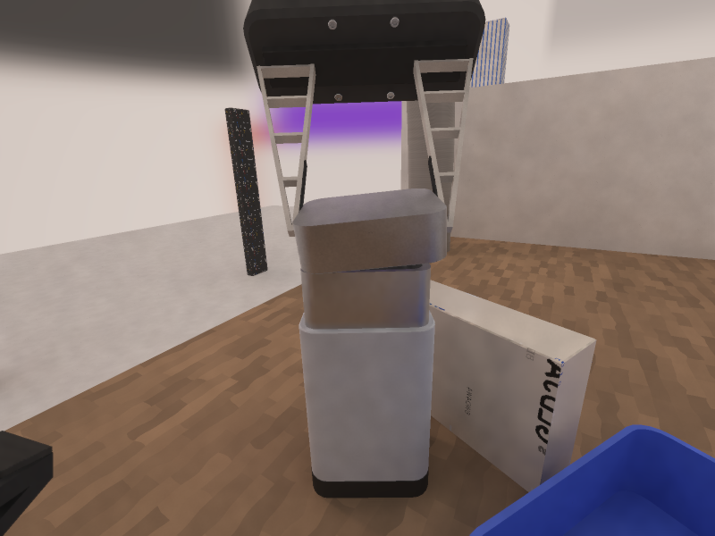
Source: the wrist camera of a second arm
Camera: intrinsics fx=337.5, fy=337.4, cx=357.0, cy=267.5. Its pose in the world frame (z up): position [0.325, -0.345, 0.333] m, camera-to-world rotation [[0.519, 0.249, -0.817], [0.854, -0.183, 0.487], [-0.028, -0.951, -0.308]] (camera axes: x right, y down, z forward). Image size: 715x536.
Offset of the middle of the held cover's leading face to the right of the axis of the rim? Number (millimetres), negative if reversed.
3
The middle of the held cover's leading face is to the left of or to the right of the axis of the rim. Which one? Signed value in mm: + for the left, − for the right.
-3
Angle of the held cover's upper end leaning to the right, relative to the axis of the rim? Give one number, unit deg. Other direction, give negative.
-4.5
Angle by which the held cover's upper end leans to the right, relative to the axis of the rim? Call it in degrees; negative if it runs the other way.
-4.5
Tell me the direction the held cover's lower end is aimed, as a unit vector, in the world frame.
[-0.04, 0.12, -0.99]
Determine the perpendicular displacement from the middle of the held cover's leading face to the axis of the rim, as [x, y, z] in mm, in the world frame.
[-1.4, -2.7, 0.0]
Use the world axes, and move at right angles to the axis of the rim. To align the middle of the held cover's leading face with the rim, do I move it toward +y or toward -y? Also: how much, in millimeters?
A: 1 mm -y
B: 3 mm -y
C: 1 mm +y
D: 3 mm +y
B
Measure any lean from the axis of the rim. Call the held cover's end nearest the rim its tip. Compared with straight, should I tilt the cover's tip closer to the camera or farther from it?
Closer to the camera.
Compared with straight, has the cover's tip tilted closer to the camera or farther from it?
Farther from the camera.
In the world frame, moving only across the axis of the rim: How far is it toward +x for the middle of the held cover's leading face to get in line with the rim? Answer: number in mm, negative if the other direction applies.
-1
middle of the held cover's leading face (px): [372, 247]
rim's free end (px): [365, 257]
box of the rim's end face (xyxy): [297, 244, 433, 273]
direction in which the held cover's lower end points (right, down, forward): [0.11, 0.91, 0.40]
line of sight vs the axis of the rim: 73.8°
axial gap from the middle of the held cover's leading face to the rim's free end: 4 mm
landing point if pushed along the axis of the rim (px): [372, 256]
